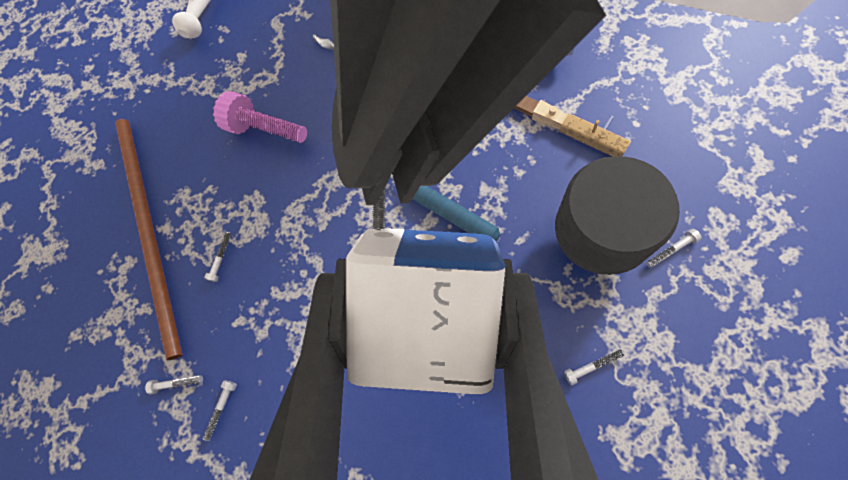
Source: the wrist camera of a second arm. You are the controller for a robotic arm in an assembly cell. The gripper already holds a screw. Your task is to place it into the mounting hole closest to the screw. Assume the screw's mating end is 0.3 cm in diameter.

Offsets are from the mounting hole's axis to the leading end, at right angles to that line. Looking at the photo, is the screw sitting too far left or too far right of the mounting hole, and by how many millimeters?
Too far left, 1.2 mm
